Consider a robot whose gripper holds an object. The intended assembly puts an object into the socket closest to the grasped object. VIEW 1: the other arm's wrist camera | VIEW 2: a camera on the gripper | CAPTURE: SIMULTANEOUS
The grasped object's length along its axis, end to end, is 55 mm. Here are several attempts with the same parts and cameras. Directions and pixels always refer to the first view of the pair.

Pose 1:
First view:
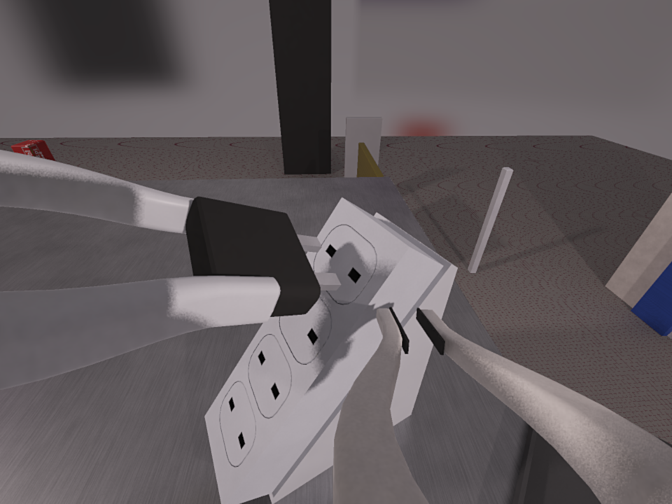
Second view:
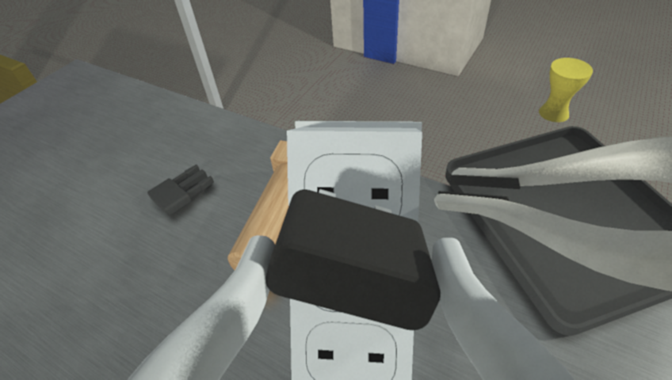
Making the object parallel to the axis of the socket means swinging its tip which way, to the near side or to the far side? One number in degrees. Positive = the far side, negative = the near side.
+1
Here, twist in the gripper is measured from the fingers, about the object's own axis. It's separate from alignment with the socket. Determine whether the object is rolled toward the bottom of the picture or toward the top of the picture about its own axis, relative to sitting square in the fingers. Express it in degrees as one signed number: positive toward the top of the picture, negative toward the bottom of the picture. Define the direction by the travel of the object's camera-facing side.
-17
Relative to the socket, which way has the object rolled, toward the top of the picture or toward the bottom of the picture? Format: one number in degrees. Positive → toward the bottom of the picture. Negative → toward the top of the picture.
+17
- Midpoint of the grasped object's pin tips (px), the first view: x=327, y=262

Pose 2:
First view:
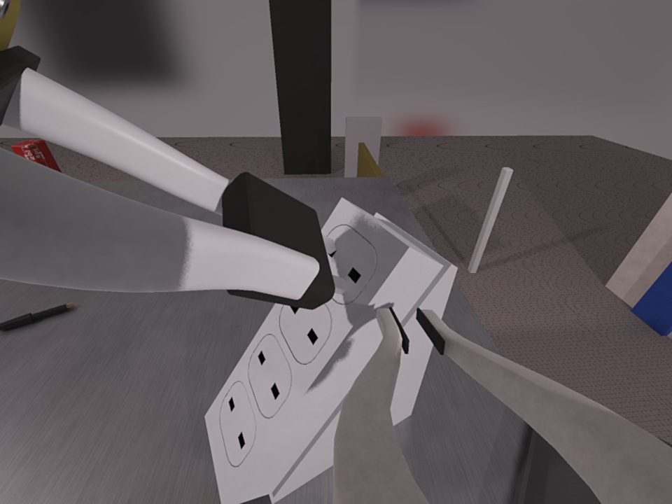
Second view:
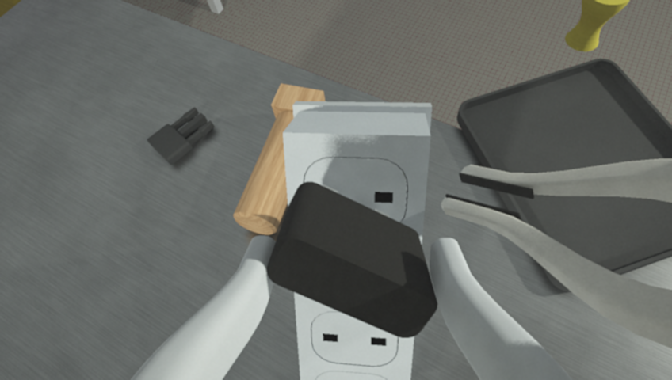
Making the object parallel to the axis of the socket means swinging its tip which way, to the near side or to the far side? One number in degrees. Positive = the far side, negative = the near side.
-5
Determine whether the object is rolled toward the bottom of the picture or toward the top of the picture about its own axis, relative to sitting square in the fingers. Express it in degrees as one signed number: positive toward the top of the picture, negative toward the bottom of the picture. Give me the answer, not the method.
-27
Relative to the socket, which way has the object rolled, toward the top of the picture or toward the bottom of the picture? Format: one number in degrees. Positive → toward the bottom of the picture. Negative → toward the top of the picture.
+27
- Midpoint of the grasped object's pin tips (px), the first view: x=337, y=266
